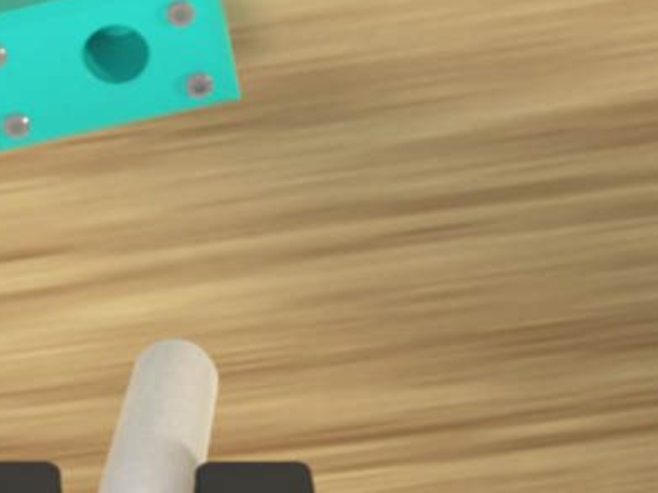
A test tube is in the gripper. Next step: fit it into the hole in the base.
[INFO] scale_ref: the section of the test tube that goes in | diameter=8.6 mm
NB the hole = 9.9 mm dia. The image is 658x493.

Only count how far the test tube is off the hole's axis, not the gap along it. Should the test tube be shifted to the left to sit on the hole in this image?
Yes

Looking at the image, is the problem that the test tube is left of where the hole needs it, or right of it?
It's right of it.

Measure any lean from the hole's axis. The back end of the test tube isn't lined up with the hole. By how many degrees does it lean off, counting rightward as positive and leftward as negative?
-9°

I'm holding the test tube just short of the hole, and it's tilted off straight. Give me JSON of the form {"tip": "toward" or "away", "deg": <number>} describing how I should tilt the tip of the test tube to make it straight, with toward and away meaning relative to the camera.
{"tip": "toward", "deg": 12}

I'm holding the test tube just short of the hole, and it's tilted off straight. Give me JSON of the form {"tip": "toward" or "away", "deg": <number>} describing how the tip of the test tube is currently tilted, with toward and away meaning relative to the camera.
{"tip": "away", "deg": 12}

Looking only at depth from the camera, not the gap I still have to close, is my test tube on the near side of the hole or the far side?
It's on the far side.
